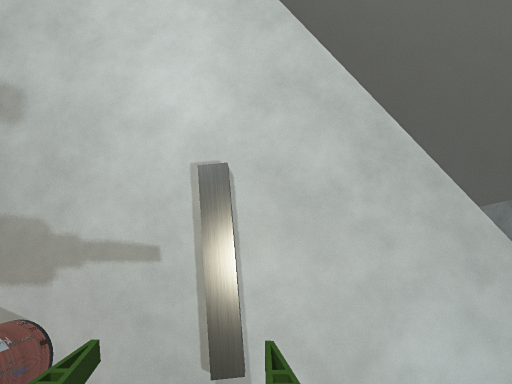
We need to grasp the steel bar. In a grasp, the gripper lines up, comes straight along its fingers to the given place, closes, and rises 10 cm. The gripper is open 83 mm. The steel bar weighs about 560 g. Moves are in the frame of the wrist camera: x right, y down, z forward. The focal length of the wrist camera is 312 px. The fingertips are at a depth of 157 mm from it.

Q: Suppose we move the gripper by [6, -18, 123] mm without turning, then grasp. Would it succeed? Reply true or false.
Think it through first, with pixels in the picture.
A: Open fingertips: [174, 260] and [267, 261]
Their height above the table: 9 mm
Way in: clear.
The fingers overlap it by 7 mm from their tips.
Width at the pads: 29 mm
Once gripped, the pads press on it about 5° from head-on.
Weight: about 560 g
Center of mass: [220, 263]
The pads can hold that.
Answer: true
